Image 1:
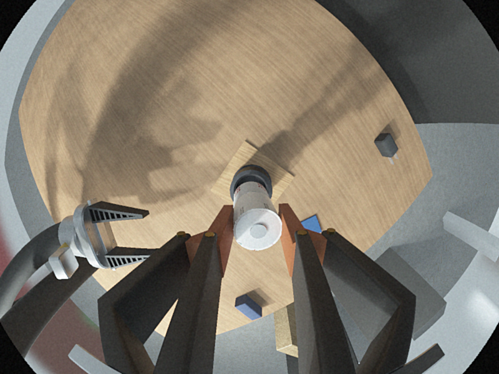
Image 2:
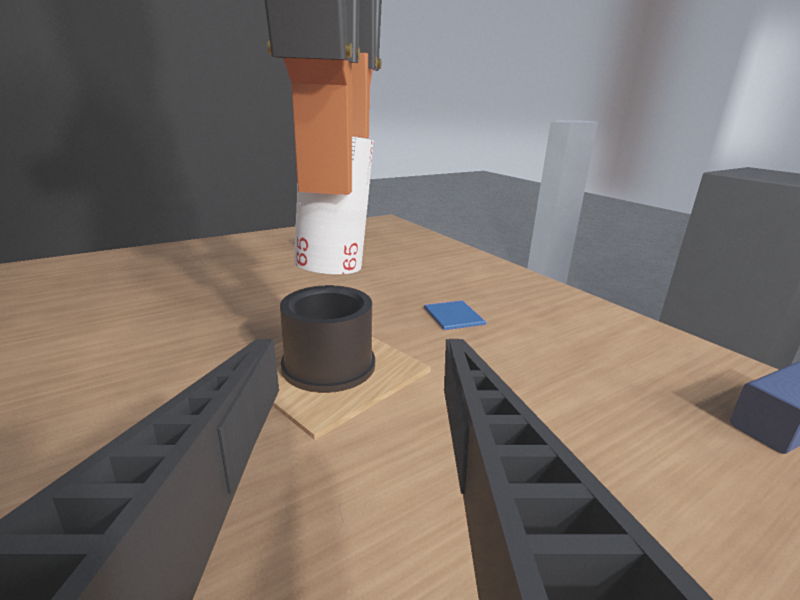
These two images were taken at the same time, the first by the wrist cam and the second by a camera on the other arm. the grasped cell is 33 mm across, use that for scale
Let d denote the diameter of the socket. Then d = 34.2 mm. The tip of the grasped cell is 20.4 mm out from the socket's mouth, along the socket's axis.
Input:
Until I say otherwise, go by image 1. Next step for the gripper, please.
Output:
Tilt the grasped cell's tail end 6° left and 4° up in the image, pivoting on its tip. Move the grasped cell 0.11 cm up in the image. Then slide it straight in.

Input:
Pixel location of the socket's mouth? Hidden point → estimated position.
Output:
x=251, y=191

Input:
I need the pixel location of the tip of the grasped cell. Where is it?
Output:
x=250, y=197

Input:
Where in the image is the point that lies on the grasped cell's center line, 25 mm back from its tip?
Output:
x=253, y=208

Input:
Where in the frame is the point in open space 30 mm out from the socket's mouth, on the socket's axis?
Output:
x=250, y=199

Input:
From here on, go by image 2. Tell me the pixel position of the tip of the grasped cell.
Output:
x=327, y=265

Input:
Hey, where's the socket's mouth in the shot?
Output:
x=326, y=302

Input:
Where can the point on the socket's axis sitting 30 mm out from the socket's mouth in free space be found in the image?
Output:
x=324, y=246

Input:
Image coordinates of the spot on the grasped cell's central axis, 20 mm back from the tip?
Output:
x=330, y=225

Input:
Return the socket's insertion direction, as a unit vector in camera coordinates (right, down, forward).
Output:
[-0.03, 0.91, 0.41]

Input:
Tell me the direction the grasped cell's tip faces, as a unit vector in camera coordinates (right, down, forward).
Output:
[-0.12, 0.94, 0.32]

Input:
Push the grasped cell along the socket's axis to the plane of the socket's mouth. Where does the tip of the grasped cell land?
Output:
x=329, y=302

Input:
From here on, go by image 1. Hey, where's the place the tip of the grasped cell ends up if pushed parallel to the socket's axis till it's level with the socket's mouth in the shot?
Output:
x=251, y=192

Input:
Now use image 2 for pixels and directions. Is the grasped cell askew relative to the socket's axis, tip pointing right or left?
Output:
Left

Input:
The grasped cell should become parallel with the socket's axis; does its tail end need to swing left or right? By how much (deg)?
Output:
6° left

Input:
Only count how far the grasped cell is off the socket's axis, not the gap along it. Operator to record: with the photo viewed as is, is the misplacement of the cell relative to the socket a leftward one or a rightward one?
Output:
Rightward

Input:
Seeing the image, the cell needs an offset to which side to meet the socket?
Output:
The left
